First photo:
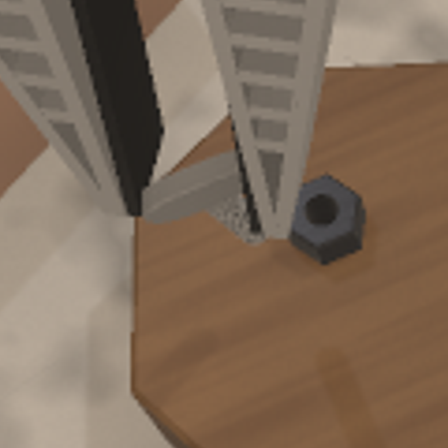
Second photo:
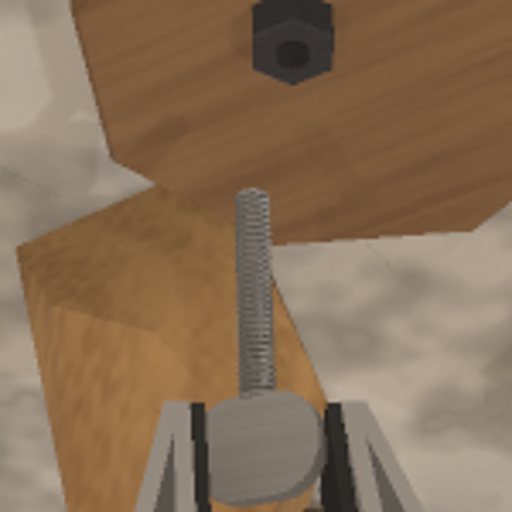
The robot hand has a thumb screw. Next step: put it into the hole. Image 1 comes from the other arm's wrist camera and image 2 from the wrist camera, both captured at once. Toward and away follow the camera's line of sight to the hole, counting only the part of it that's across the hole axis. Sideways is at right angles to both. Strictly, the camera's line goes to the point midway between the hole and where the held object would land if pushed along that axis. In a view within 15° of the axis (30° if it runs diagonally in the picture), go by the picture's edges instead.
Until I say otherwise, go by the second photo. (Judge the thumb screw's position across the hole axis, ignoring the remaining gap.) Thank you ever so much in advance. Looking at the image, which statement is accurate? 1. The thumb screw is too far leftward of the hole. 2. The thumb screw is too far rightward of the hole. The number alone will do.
1
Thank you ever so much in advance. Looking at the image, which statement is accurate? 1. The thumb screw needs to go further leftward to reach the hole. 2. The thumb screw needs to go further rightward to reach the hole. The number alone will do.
2
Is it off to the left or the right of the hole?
left
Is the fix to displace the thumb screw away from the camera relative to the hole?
No
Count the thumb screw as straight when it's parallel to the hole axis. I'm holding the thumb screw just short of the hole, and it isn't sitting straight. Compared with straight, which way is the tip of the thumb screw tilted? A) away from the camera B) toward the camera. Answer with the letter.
B
